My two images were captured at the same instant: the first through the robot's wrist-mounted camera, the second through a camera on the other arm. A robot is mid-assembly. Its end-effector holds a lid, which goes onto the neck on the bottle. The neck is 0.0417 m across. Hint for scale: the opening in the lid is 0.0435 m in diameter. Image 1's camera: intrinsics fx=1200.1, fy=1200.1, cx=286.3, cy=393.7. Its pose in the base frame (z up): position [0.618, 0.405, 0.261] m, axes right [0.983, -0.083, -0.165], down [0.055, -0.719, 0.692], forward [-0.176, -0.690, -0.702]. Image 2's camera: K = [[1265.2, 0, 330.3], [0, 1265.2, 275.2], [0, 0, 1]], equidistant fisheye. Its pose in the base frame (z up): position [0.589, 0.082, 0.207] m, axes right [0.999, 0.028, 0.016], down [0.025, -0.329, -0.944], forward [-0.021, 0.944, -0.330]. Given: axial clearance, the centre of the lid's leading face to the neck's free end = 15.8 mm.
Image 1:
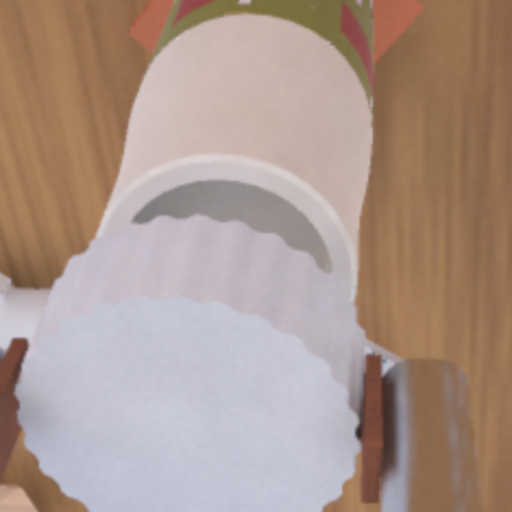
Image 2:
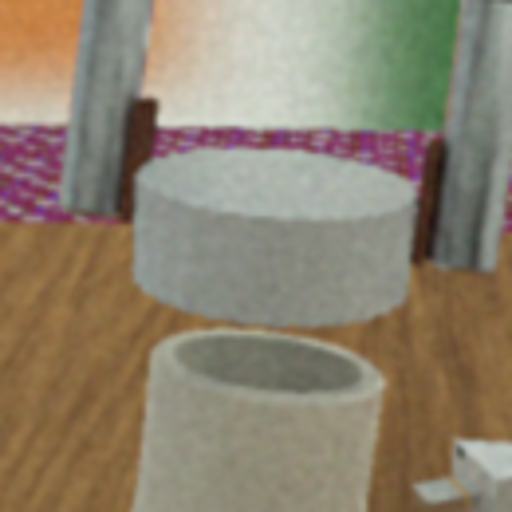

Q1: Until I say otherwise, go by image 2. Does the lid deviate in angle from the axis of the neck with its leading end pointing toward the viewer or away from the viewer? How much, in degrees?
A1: away, 6°
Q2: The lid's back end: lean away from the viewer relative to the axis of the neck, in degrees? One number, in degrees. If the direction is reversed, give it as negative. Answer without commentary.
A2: -6
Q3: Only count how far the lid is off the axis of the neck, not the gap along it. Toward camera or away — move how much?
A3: 2.5 mm away from the camera.
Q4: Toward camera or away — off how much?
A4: 2.5 mm toward the camera.
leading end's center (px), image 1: (205, 349)
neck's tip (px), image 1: (224, 278)
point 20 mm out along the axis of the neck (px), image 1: (210, 351)
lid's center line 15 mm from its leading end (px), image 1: (189, 419)
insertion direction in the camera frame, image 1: [0.06, -0.60, 0.80]
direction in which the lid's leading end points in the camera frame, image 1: [0.10, -0.68, 0.73]
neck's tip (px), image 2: (268, 361)
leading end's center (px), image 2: (270, 277)
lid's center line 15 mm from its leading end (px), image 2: (276, 194)
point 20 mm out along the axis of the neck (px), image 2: (282, 252)
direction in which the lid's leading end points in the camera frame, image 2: [-0.08, 0.95, 0.31]
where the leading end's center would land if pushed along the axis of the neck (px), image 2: (259, 364)
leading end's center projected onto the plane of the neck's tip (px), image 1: (217, 292)
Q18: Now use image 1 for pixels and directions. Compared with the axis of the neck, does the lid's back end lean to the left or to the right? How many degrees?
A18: left, 1°
